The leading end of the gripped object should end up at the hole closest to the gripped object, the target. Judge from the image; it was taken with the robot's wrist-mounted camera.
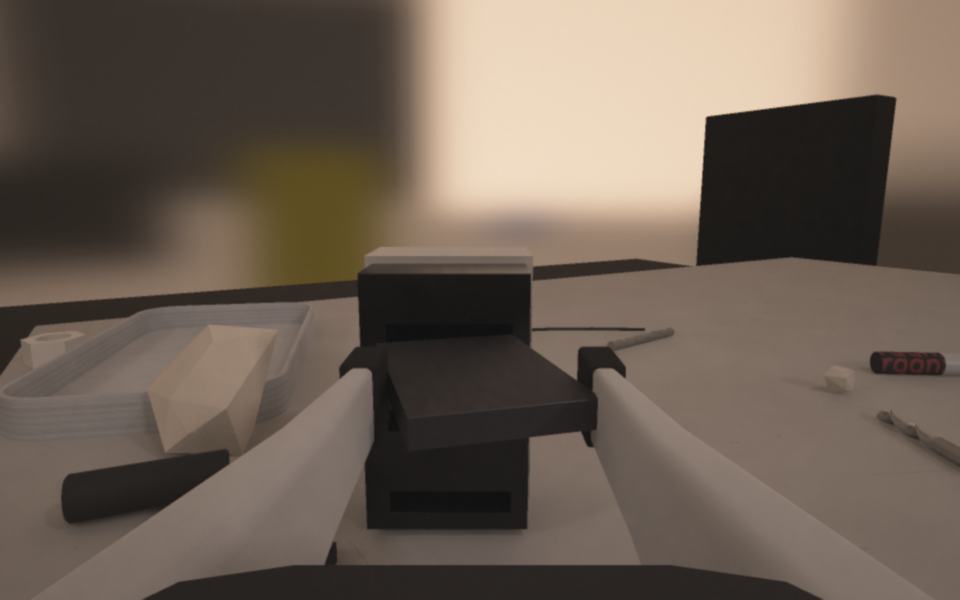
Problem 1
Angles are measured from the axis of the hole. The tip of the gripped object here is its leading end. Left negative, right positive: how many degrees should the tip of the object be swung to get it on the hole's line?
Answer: 15.5°
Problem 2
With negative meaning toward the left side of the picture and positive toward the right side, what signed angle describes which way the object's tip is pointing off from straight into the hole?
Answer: -15.5°
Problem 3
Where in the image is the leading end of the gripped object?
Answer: (446, 349)
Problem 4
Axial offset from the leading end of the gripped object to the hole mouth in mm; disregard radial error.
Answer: Can't tell exactly when looking along the axis: roughly 2 to 22 mm. A side view would help.
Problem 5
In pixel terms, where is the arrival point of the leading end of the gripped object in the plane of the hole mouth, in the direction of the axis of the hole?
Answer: (449, 336)
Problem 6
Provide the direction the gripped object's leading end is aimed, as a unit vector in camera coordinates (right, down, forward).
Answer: [-0.27, -0.17, 0.95]
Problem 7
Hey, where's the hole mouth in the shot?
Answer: (448, 336)
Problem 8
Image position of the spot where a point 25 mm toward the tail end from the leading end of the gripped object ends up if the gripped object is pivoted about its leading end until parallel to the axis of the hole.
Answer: (439, 376)
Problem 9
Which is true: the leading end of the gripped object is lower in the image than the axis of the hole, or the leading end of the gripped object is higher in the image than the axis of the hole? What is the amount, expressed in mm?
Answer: 0 mm
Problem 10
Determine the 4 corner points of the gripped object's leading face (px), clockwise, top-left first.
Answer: (376, 343), (511, 334), (511, 356), (376, 366)
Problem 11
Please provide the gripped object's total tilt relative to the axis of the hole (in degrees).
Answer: 15.5
